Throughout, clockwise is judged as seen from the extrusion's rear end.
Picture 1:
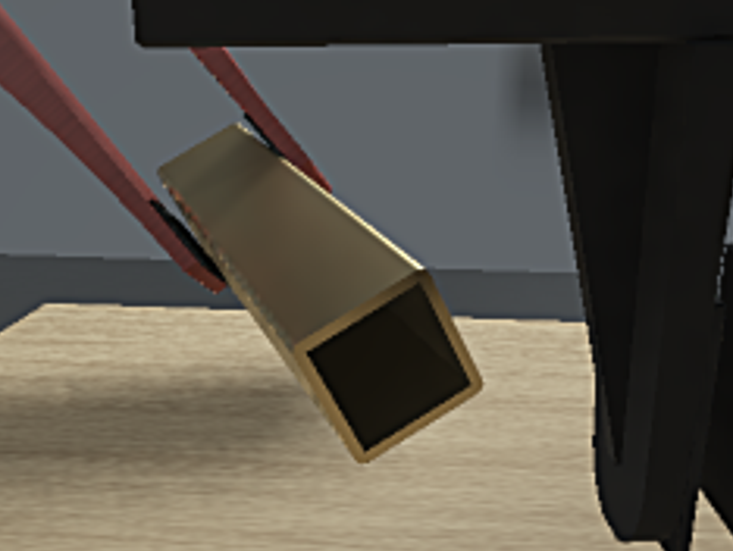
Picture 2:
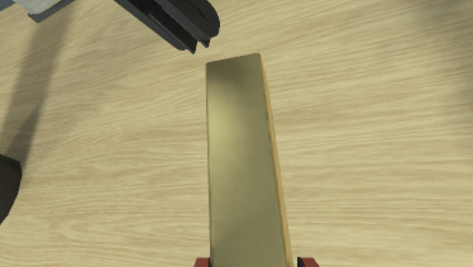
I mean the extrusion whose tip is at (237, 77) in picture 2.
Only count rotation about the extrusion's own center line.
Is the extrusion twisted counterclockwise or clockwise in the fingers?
counterclockwise
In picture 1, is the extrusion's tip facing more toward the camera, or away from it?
toward
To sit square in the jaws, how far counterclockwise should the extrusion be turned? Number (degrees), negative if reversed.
-12
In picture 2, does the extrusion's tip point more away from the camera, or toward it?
away
